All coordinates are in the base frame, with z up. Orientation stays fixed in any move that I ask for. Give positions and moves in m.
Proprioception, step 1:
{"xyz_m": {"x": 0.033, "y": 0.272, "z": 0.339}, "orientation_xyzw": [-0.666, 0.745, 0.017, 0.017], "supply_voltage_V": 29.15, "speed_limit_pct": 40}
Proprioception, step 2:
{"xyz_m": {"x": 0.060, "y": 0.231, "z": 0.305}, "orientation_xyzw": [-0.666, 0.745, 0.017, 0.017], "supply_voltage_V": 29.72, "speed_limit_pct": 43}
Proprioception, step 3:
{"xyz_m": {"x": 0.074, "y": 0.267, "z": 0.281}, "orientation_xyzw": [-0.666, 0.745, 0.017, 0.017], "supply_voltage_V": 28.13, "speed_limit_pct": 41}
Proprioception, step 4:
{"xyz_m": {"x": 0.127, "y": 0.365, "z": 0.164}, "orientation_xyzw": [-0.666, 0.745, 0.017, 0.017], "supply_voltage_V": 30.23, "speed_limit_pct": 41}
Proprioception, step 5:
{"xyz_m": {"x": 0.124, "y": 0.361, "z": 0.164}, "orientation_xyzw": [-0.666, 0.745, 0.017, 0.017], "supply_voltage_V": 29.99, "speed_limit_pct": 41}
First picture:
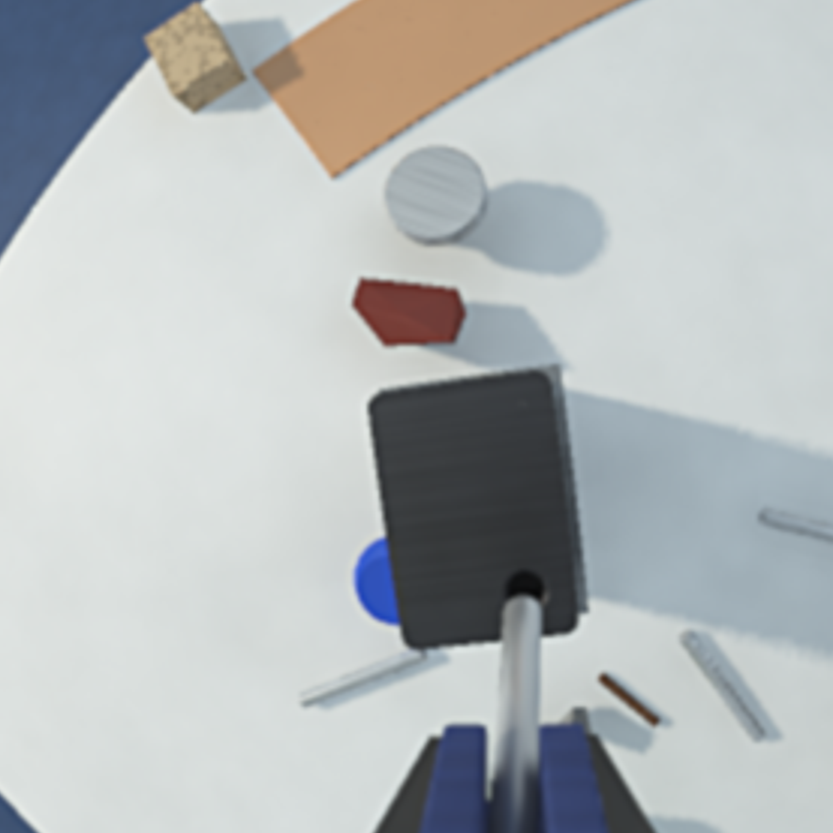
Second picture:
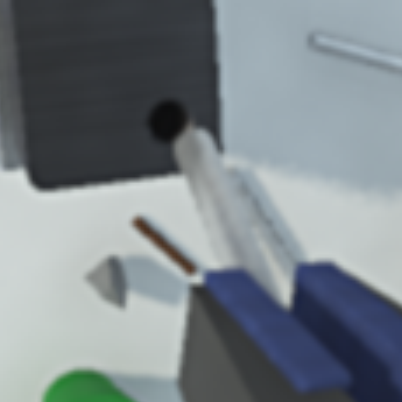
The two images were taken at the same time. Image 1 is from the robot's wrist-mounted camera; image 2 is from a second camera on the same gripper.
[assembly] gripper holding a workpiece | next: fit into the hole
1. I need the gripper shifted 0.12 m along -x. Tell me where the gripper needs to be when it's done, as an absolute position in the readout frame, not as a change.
{"x": 0.004, "y": 0.361, "z": 0.164}
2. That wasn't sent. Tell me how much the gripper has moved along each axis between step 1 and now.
{"x": 0.091, "y": 0.089, "z": -0.175}
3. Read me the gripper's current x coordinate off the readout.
0.124
